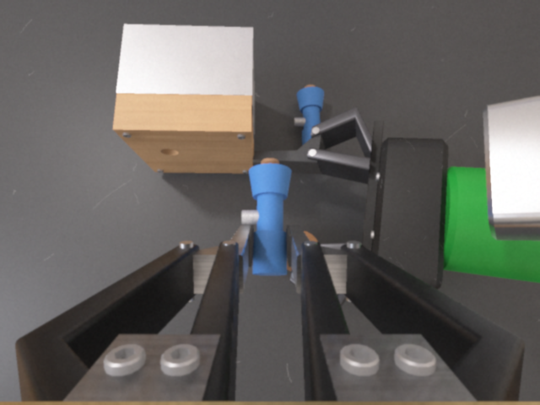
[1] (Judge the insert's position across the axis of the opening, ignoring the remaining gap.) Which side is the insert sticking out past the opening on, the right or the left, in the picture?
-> right

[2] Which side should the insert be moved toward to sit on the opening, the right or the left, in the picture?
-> left

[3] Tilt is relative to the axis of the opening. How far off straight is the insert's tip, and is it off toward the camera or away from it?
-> 4.0°, away from the camera

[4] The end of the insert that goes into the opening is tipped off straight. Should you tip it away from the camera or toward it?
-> toward

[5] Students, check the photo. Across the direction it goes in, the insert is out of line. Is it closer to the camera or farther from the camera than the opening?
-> Closer

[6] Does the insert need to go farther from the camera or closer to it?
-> Farther from the camera, by 43.7 mm.

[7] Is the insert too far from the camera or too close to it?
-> Too close to the camera, by 43.7 mm.
